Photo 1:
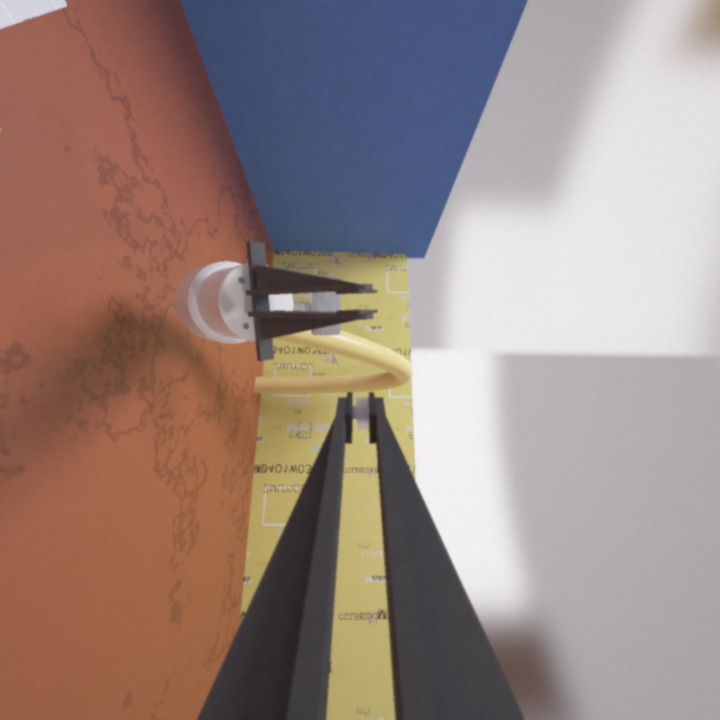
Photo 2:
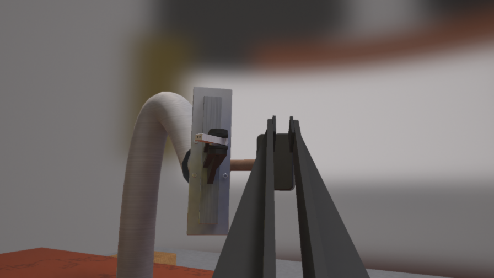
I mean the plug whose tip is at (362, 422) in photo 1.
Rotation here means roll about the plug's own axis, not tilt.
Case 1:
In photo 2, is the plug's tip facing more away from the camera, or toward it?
toward
